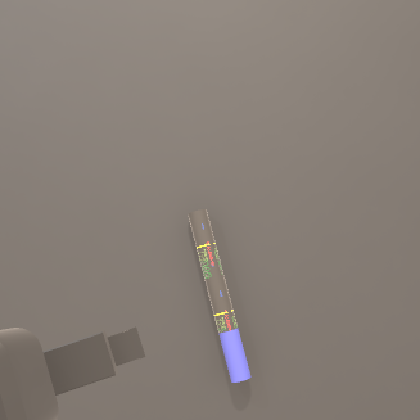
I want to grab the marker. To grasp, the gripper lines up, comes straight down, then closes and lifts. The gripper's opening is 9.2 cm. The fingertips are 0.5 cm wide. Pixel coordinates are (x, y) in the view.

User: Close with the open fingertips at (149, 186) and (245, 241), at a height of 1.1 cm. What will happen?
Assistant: It slips out as the fingers close.
